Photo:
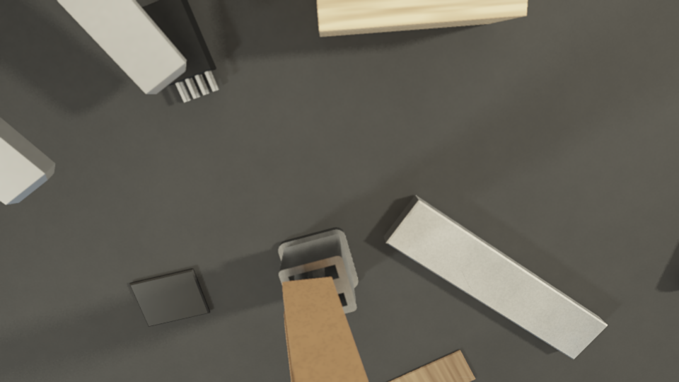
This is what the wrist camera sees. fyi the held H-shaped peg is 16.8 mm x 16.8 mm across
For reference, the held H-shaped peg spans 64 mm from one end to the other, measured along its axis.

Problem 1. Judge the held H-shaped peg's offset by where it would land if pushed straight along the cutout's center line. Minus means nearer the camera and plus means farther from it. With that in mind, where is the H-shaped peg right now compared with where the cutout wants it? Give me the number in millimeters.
+1.4 mm
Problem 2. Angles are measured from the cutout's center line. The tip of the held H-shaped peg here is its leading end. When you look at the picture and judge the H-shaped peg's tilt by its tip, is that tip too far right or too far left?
The tip is too far left.
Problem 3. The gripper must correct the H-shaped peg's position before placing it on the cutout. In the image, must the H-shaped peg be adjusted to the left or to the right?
To the right
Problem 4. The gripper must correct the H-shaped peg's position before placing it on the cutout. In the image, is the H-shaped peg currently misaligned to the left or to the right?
To the left
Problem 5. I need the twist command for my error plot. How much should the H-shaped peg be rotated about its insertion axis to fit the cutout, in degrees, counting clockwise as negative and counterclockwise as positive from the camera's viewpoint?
14.8°
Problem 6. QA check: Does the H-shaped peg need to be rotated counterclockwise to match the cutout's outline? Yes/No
Yes
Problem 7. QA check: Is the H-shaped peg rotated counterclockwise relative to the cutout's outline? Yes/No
No
